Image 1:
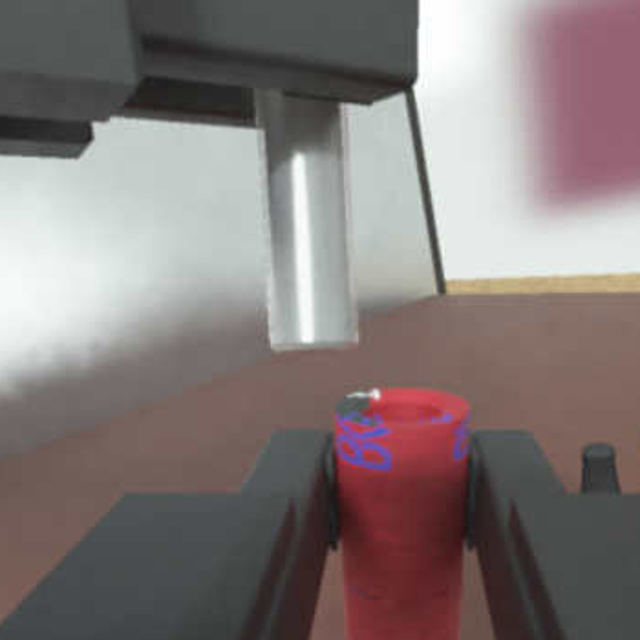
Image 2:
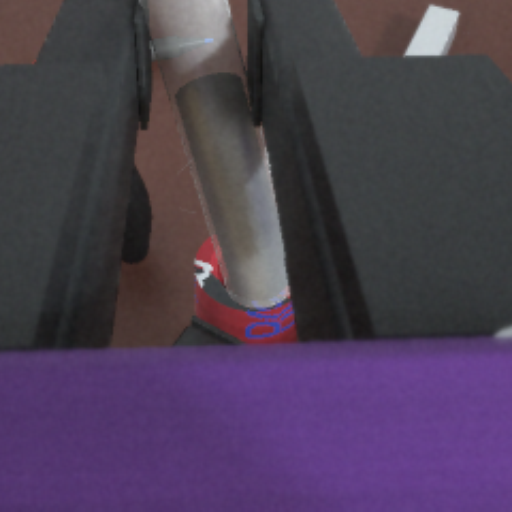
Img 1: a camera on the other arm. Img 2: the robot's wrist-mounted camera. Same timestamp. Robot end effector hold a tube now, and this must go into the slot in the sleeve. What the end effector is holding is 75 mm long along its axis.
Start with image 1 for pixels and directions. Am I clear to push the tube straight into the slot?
Not yet. Tilt the tube's rear end 15° closer to the camera, pivoting on its tip. Move the tube 15 mm right and 9 mm farther from the camera. Then guide it straight in.
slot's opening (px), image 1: (401, 406)
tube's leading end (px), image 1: (315, 351)
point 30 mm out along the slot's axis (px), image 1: (401, 233)
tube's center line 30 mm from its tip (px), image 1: (304, 156)
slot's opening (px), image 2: (251, 264)
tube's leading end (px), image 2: (263, 282)
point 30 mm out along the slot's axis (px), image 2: (253, 151)
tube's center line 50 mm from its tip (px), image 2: (195, 43)
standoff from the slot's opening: 12 mm
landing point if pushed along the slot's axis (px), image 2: (262, 330)
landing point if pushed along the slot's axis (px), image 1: (319, 423)
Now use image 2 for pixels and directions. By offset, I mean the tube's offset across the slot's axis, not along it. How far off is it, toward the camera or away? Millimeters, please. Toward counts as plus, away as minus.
+17 mm
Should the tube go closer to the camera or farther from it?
Farther
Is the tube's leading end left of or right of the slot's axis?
right
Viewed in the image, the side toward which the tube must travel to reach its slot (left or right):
Left
